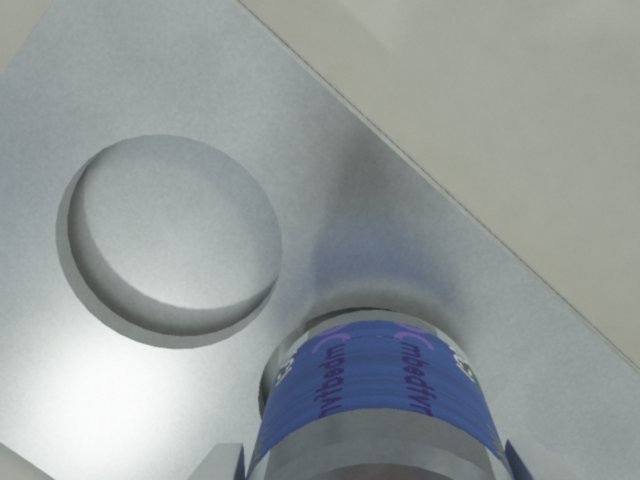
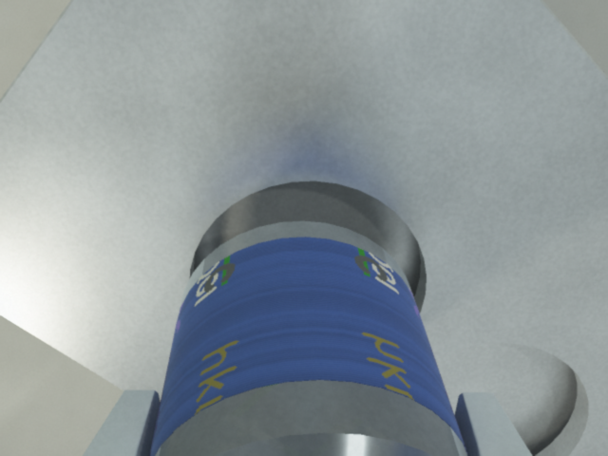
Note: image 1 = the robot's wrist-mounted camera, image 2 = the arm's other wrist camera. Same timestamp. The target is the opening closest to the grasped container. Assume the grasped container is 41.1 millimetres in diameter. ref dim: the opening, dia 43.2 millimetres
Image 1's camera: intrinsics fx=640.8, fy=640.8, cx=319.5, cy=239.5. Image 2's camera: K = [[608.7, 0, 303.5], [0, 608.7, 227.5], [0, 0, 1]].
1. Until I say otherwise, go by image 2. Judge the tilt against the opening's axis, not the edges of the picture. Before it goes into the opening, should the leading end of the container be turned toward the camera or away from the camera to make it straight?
away

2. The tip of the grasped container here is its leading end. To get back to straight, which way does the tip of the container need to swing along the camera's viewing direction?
Away from the camera

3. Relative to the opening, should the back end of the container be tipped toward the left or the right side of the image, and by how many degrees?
Toward the left side, 2 degrees

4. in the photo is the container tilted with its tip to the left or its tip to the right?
left

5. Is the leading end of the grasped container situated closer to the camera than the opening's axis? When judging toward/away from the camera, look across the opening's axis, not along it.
No

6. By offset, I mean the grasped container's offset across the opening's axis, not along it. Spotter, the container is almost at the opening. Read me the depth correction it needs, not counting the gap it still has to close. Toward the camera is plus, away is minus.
+2.6 mm
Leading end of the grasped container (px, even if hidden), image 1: (374, 403)
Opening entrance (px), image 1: (363, 403)
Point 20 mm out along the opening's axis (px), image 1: (367, 467)
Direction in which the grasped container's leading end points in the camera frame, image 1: [0.06, -0.27, 0.96]
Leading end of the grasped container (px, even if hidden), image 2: (297, 315)
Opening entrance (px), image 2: (308, 290)
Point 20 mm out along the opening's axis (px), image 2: (311, 361)
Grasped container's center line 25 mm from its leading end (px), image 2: (304, 425)
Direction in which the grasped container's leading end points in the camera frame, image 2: [-0.05, -0.51, 0.86]
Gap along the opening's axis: 4.1 mm
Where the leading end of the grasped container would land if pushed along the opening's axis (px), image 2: (297, 302)
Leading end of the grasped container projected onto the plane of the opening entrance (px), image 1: (373, 391)

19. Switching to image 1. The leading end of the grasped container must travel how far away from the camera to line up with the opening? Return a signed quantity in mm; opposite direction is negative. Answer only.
+2.4

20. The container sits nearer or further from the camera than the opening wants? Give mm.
Nearer, 2.4 mm.
